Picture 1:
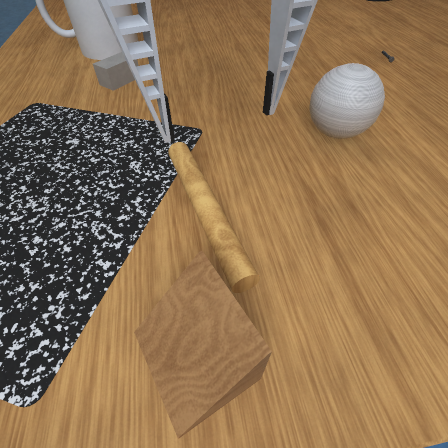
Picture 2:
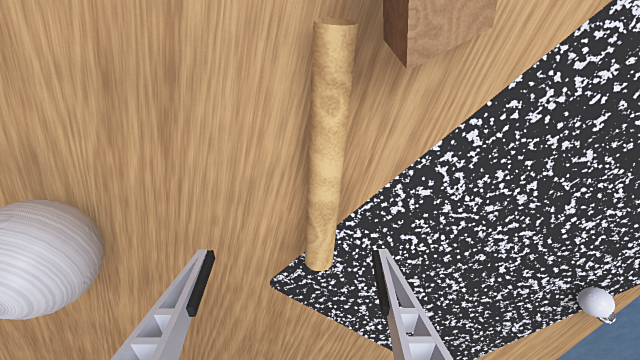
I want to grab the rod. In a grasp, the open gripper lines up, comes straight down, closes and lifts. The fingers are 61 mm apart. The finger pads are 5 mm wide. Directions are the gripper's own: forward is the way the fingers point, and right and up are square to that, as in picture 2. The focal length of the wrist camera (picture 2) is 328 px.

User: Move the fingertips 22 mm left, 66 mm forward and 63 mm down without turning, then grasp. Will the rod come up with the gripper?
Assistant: No

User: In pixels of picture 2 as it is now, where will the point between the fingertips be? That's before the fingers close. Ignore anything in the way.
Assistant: [270, 245]

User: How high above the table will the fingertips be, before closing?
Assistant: 9 mm

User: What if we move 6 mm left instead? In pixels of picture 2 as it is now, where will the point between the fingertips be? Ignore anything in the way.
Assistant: [276, 253]

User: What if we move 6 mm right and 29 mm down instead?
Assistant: [311, 299]
